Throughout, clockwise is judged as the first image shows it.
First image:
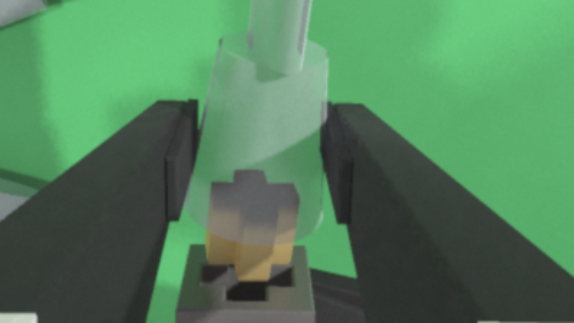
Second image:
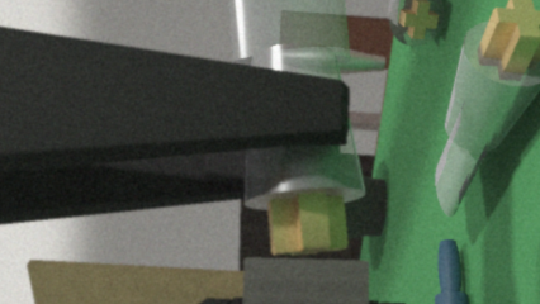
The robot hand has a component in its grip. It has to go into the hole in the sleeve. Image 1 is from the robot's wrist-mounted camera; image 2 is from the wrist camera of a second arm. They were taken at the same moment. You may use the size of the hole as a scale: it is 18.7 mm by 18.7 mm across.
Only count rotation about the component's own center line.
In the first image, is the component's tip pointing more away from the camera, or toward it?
away
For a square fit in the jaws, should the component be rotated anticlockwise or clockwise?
clockwise
